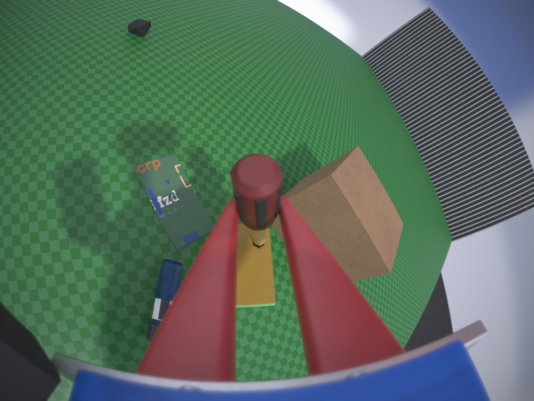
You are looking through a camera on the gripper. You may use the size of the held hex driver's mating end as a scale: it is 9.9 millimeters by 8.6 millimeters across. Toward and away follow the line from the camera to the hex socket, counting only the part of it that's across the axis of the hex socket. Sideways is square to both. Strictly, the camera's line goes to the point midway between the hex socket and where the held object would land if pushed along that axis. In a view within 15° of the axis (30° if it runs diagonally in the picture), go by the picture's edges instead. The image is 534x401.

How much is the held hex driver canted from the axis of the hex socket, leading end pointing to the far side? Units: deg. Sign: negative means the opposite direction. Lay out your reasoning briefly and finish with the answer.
Leading end at (259, 239)
50 mm back along its center line: (258, 220)
If it were straight, that would be at (271, 218)
The difference has a component of 7.1 px to the near side
At about 1.56 px/mm, that's 7.1 / 1.56 = 4.6 mm
Its rear end leans asin(4.6 / 50) = 5° that way, so its leading end points to the far side
Answer: 5

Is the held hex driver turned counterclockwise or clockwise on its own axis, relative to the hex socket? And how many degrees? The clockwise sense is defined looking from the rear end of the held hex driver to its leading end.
0 degrees

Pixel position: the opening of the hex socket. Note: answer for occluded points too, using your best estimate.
(258, 242)

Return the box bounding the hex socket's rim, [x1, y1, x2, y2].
[252, 236, 264, 248]

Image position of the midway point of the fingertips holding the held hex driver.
(257, 202)

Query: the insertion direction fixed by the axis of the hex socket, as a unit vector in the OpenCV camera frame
[-0.17, 0.40, 0.90]

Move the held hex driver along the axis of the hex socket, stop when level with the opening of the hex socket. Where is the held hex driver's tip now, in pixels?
(258, 241)
